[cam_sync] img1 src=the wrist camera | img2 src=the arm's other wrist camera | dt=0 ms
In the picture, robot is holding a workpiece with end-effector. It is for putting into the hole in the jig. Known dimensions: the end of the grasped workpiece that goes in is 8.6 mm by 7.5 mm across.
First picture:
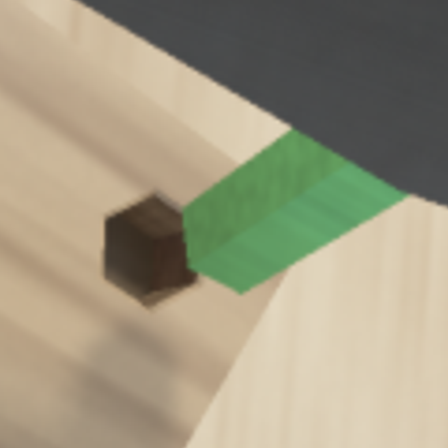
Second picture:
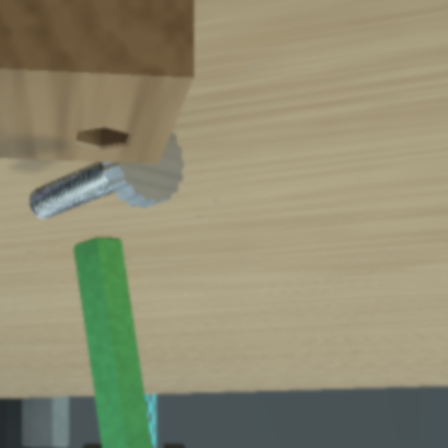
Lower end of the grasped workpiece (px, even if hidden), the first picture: (231, 238)
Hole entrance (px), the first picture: (153, 251)
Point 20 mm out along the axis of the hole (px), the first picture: (258, 223)
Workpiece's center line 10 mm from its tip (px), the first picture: (290, 199)
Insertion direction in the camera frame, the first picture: [-0.54, 0.18, 0.82]
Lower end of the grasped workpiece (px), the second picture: (97, 244)
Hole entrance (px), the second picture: (102, 139)
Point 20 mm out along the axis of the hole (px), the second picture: (102, 269)
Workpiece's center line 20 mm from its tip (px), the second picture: (116, 371)
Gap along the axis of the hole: 16 mm
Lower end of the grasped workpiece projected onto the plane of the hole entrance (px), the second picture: (97, 138)
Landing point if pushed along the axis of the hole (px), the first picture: (148, 258)
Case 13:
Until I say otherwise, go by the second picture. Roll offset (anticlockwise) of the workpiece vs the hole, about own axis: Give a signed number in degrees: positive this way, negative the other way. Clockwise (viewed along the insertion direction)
6.1
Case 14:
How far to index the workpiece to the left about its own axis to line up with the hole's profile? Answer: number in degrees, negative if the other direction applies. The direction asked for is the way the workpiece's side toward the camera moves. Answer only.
-6.1
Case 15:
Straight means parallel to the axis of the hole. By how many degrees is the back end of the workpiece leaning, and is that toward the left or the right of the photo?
8.3°, toward the right.
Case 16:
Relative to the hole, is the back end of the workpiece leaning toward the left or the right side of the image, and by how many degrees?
Toward the right side, 8.3 degrees
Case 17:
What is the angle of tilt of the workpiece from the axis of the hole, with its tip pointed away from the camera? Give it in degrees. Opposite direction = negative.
4.4
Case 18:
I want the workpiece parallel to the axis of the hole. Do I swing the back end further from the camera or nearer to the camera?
Further
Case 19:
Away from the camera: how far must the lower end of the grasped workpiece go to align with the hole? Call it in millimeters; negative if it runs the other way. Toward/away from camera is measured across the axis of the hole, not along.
0
